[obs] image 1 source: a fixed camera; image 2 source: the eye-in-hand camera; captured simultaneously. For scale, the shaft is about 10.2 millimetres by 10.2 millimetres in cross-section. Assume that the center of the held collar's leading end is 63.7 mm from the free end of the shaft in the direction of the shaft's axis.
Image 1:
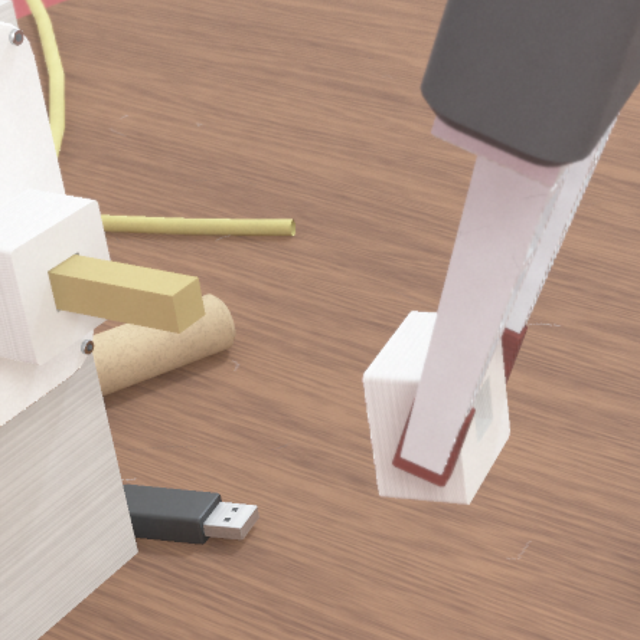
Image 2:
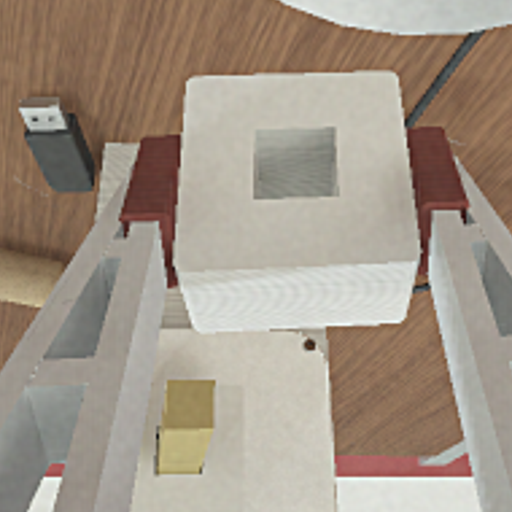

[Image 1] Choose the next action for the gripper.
Tilt the held collar's rear end 6 degrees down in the image and 9 degrees closer to the camera, pivoting on its leading end. Shift the held collar 12.8 mm up in the image and 5.8 mm farther from the camera. Then slide it straight on.
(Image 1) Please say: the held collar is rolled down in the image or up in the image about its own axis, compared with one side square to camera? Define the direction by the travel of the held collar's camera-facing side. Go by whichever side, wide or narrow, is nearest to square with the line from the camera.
down
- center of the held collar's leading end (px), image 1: [395, 402]
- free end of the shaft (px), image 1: [189, 305]
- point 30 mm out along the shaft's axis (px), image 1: [294, 325]
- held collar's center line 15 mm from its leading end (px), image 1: [459, 408]
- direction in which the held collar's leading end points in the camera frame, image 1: [-0.98, -0.08, 0.18]
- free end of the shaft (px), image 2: [190, 404]
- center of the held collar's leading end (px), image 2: [297, 232]
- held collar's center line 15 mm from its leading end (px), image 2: [296, 183]
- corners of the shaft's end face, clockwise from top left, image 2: [166, 380], [215, 379], [214, 428], [164, 429]
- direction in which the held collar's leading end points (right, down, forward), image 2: [-0.04, 0.60, 0.80]
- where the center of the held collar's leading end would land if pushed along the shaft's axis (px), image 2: [246, 369]
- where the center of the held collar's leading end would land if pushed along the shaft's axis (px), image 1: [163, 355]
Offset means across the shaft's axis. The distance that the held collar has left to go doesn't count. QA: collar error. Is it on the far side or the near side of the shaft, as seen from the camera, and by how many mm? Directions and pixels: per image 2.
Far side, 10.3 mm
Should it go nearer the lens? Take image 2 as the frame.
Yes
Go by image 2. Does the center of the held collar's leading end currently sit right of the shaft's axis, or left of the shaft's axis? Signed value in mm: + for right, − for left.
9.6
